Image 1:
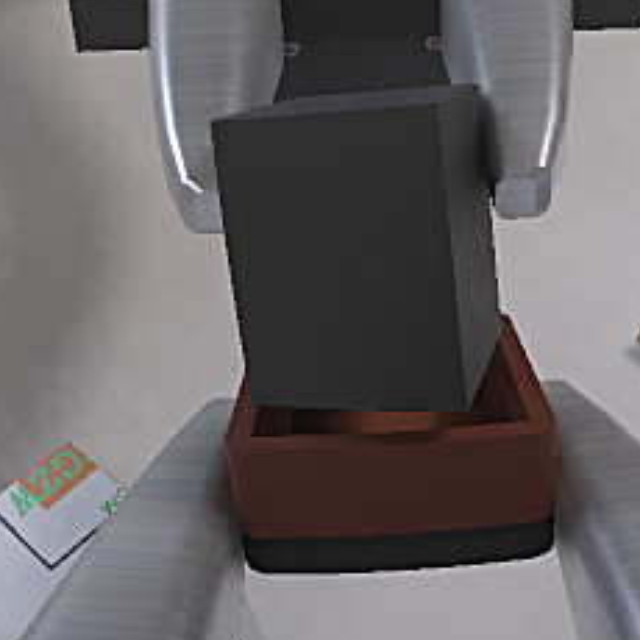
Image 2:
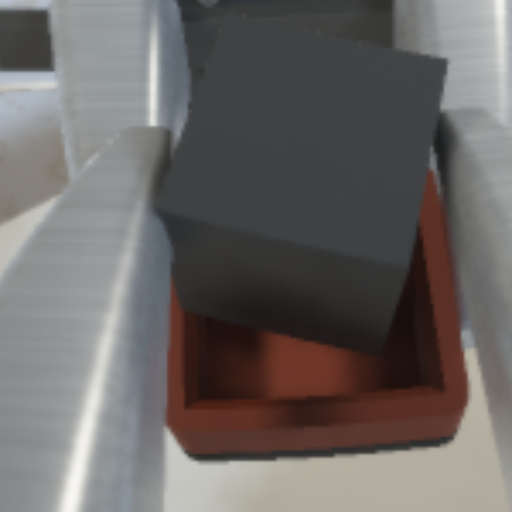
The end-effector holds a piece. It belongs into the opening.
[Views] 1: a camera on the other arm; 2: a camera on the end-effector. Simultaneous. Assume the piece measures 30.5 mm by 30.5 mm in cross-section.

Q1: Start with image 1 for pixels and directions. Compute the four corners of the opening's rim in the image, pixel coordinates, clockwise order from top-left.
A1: (286, 334), (481, 323), (513, 415), (266, 429)
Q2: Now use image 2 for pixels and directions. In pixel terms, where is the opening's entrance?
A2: (305, 291)
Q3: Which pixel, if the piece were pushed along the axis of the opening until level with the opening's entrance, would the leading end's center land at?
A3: (303, 257)
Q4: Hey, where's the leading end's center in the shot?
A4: (302, 247)
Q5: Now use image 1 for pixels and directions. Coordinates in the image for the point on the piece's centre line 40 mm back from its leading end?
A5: (355, 102)
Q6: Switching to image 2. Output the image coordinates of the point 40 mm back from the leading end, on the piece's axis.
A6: (309, 134)
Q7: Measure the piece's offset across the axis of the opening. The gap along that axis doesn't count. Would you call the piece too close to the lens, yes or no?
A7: No
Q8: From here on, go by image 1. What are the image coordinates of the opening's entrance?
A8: (386, 372)
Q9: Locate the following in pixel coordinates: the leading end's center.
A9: (386, 367)
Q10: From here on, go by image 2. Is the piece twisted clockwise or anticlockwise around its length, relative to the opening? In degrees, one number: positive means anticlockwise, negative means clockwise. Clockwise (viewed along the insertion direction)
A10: -17
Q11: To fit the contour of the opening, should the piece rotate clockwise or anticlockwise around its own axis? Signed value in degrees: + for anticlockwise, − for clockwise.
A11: 17
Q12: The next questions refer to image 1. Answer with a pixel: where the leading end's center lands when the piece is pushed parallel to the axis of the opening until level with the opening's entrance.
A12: (387, 389)
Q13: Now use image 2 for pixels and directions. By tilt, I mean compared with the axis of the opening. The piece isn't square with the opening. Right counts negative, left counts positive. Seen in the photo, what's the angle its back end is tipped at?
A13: -3°
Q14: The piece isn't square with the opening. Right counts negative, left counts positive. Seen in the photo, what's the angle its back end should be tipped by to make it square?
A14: 3°
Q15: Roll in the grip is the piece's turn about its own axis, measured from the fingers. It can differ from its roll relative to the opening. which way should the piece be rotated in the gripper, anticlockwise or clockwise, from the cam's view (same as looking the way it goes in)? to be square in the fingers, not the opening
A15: anticlockwise
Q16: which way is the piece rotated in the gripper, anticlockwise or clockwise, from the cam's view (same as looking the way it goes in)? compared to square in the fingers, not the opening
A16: clockwise
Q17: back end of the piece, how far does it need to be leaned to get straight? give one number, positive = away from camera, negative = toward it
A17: +3°
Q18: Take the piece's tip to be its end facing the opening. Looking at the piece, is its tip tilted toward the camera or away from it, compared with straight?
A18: away
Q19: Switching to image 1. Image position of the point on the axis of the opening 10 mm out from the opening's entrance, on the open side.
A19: (382, 314)
